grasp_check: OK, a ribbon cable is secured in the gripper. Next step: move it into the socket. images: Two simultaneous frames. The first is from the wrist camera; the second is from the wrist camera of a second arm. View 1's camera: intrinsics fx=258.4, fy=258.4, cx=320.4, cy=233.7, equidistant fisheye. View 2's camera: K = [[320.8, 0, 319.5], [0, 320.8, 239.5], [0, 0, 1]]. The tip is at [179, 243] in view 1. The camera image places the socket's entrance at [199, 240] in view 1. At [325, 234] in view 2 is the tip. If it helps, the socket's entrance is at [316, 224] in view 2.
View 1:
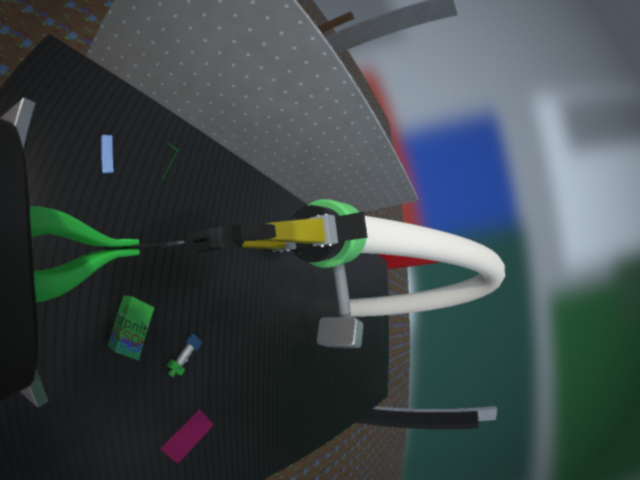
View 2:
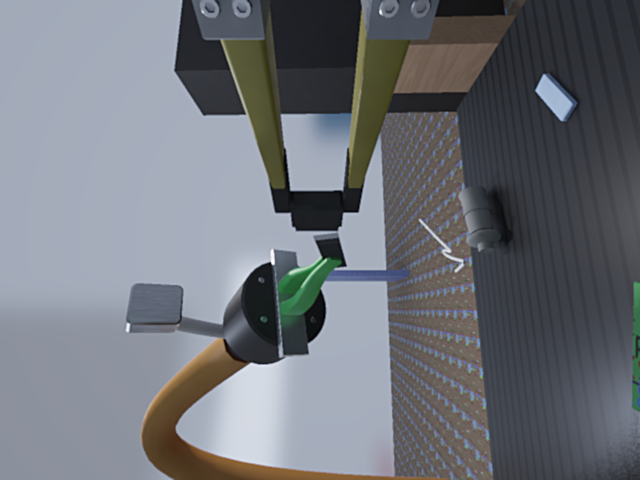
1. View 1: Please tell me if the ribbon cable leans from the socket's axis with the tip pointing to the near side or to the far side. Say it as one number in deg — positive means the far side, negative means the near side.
-11

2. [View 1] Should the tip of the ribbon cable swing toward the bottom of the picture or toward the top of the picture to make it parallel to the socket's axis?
Down

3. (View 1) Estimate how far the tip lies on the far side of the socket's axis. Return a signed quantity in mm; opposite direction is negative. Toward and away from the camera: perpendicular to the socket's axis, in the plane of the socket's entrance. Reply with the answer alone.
5

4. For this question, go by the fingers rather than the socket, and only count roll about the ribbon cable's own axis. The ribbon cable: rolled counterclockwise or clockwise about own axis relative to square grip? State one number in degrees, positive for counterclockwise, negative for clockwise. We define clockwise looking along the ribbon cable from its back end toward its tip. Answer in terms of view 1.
7

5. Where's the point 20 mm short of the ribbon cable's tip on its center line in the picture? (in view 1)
[146, 245]

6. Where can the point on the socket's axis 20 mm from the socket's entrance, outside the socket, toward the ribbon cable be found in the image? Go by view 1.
[169, 242]

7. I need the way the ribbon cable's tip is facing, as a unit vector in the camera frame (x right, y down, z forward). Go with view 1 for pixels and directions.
[0.63, -0.05, 0.77]

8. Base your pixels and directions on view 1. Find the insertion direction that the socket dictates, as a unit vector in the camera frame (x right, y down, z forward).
[0.47, -0.02, 0.88]

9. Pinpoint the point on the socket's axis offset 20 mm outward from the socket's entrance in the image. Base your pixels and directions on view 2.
[317, 242]

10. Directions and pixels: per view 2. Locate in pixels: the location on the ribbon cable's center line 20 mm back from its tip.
[331, 251]

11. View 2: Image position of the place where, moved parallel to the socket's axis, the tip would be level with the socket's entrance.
[325, 224]

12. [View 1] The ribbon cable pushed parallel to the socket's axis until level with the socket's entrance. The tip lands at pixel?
[194, 242]

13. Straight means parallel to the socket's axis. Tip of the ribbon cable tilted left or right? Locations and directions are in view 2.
Left

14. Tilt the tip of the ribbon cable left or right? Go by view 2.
Right

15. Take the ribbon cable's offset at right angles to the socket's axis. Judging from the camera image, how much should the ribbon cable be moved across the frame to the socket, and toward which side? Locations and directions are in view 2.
5 mm toward the left

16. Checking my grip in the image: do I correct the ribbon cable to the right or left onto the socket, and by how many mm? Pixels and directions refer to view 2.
Left, 5 mm
